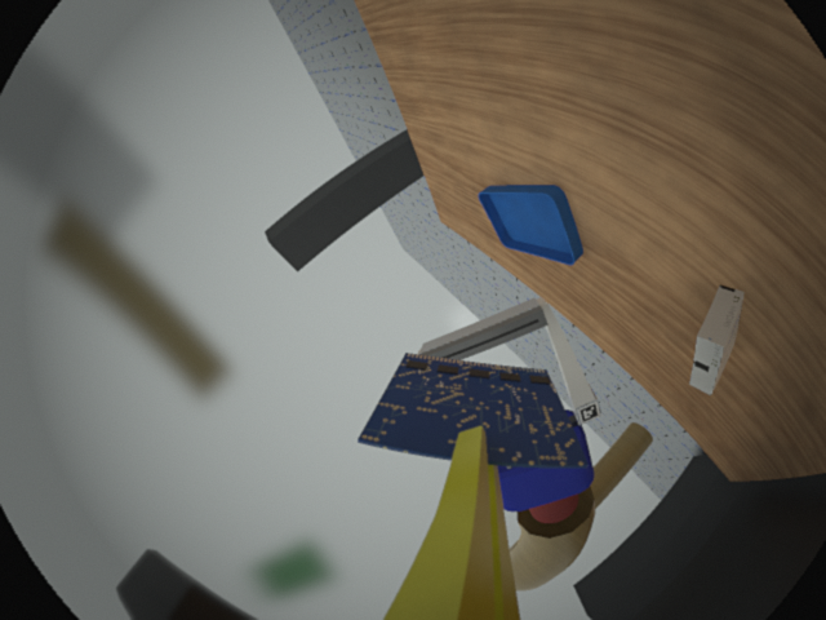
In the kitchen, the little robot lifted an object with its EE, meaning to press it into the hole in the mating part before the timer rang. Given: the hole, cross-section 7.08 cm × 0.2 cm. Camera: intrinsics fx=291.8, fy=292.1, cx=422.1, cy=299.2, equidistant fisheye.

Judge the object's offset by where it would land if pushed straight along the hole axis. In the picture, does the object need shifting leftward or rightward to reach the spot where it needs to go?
It needs shifting rightward.

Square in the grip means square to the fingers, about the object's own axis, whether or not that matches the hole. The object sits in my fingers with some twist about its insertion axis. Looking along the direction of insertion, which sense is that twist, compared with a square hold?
Clockwise

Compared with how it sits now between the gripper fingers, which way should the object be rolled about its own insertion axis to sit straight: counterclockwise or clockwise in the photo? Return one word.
counterclockwise

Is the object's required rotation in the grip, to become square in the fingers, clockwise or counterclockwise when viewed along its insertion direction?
Counterclockwise

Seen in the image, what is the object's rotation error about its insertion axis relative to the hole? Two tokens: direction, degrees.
clockwise 31

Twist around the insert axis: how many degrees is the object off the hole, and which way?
31°, clockwise

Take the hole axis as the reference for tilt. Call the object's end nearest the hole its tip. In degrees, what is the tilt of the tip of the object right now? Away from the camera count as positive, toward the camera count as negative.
+3°

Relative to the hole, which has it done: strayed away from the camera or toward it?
toward

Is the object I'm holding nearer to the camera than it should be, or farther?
It's nearer than it should be.

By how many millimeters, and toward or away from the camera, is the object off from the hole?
2.3 mm toward the camera.
